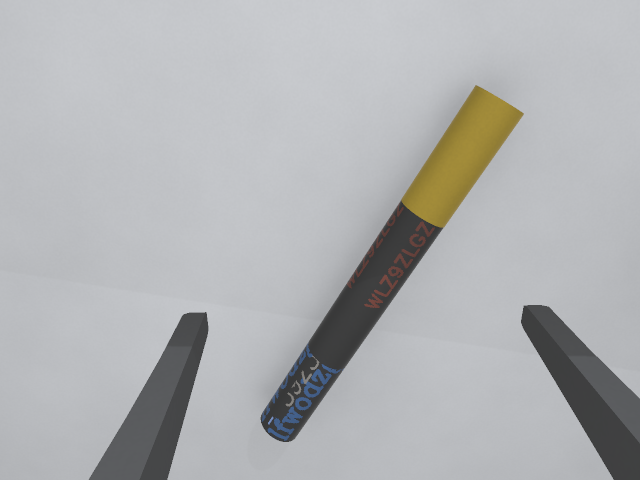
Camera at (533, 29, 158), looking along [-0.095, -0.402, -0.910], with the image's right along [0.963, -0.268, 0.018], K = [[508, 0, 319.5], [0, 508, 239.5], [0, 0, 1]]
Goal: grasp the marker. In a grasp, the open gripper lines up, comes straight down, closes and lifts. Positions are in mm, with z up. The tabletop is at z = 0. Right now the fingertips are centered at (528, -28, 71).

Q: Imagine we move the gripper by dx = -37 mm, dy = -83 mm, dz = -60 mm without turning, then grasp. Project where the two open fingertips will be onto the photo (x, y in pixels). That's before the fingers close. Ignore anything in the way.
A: (222, 432) and (388, 428)

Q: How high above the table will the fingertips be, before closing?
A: 10 mm

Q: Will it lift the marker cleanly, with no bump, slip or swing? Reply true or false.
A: false
